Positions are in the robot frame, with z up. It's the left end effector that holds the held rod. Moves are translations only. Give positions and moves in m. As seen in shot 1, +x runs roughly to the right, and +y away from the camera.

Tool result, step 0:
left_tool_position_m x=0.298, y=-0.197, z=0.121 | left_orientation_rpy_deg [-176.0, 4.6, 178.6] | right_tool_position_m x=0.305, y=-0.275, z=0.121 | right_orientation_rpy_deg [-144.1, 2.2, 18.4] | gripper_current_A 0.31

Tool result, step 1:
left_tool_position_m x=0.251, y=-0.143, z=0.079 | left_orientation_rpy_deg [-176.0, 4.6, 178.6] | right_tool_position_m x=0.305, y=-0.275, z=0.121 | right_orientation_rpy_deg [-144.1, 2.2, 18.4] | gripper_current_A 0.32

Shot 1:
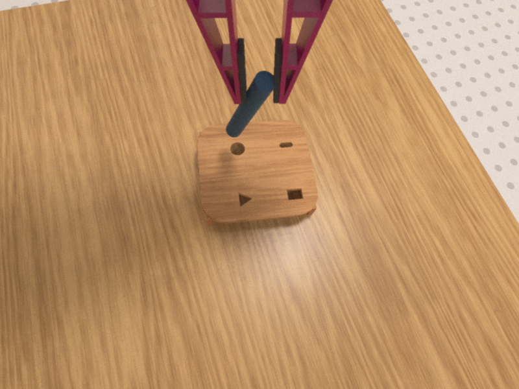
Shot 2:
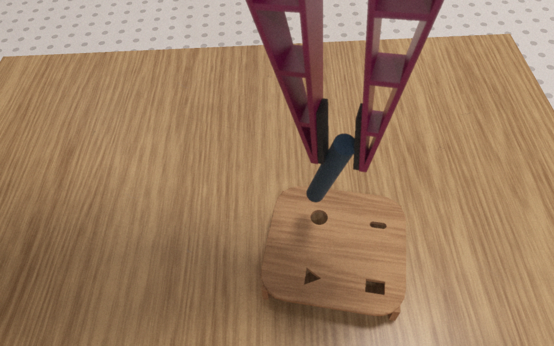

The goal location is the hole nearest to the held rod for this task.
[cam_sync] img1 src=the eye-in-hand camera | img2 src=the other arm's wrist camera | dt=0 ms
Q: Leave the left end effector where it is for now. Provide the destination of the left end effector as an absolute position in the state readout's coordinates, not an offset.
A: x=0.251, y=-0.143, z=0.079
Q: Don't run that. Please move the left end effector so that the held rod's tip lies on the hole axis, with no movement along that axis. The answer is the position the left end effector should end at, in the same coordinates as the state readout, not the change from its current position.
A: x=0.253, y=-0.142, z=0.079
